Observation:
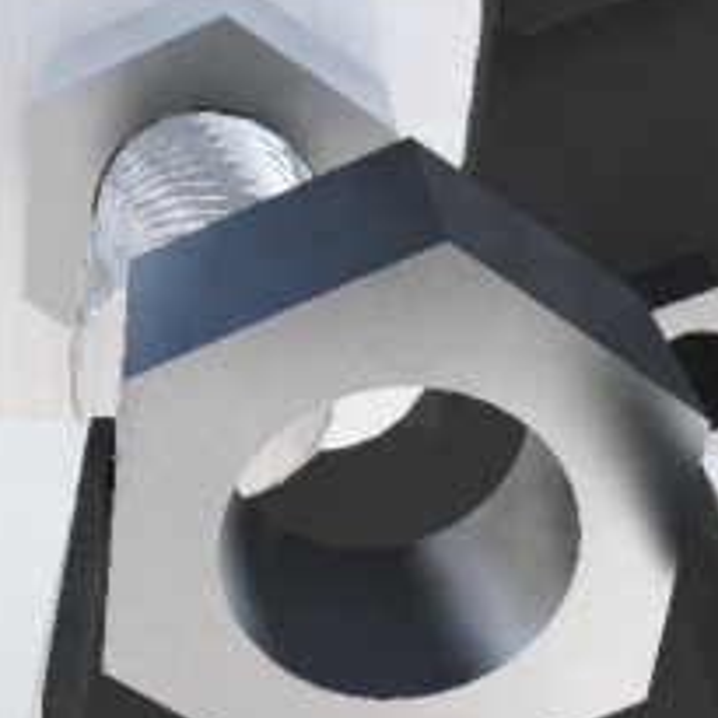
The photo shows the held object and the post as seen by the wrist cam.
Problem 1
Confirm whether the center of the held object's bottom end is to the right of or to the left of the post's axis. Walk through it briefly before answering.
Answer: Leading end at [372, 411], post at [203, 389]
Gap along the axis ≈ 15.1 mm
Pushed straight on, it lands at [357, 316]
Its miss has a component of 159.0 px to the right
Scale that way ≈ 14.13 px/mm
Offset = 159.0 / 14.13 = 11.3 mm
=> right
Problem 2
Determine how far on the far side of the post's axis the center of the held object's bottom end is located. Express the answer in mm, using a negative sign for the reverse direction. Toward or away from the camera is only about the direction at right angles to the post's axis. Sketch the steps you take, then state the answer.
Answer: Leading end at [372, 411], post at [203, 389]
Gap along the axis ≈ 15.1 mm
Pushed straight on, it lands at [357, 316]
Its miss has a component of 63.0 px nearer to the camera
Scale that way ≈ 12.87 px/mm
Offset = 63.0 / 12.87 = 4.9 mm
=> -4.9
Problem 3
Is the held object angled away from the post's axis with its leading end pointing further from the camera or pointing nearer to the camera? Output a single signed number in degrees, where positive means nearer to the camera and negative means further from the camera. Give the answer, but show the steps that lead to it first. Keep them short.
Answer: Leading end at [372, 411]
10 mm back along its center line: [388, 489]
If it were straight, that would be at [384, 486]
The difference has a component of 2.8 px further from the camera
At about 15.01 px/mm, that's 2.8 / 15.01 = 0.2 mm
Its back end leans asin(0.2 / 10) = 1° that way, so its leading end points nearer to the camera
=> 1
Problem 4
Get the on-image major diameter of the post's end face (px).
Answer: 253
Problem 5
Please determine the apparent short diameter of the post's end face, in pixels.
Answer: 227
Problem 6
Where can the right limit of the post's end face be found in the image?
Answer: [329, 381]
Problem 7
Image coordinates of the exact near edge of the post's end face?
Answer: [193, 272]
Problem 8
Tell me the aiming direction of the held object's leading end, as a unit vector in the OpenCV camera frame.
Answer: [-0.01, -0.47, 0.88]
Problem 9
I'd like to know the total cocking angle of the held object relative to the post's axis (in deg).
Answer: 2
